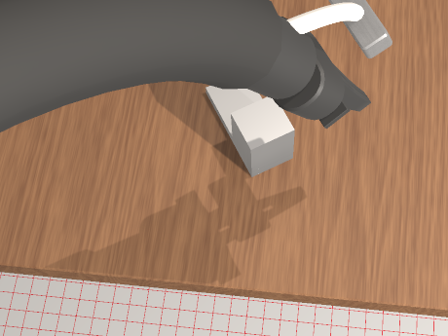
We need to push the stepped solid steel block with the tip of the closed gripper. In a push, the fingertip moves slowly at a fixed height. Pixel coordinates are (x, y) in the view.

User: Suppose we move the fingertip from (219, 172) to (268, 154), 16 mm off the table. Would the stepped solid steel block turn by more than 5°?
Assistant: Yes

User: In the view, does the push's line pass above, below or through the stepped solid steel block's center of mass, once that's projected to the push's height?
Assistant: Below it
